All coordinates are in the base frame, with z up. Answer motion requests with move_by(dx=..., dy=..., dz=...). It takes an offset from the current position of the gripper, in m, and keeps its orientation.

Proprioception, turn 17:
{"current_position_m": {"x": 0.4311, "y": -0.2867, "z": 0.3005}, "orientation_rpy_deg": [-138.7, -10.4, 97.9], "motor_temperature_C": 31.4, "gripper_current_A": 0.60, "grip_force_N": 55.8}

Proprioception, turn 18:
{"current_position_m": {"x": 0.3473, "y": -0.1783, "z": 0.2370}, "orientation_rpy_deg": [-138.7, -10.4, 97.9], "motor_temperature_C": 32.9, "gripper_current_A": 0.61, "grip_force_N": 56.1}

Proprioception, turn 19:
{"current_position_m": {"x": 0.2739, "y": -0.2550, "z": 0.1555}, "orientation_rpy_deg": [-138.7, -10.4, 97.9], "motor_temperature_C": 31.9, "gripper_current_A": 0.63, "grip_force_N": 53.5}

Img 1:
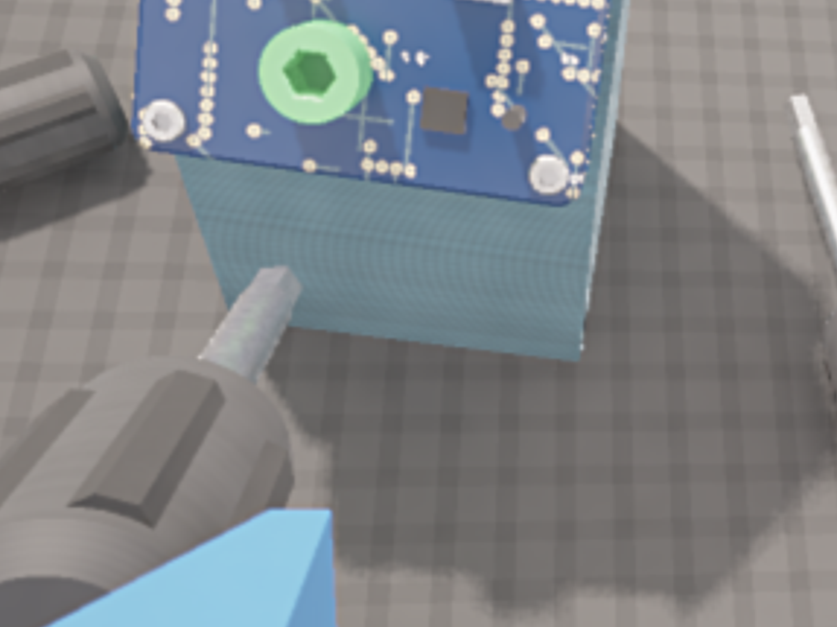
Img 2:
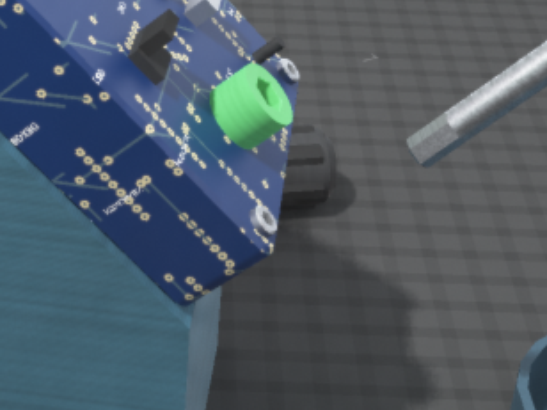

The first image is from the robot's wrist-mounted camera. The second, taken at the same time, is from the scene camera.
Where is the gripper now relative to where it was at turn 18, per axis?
{"x": -0.0734, "y": -0.0767, "z": -0.0815}

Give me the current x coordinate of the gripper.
0.2739 m
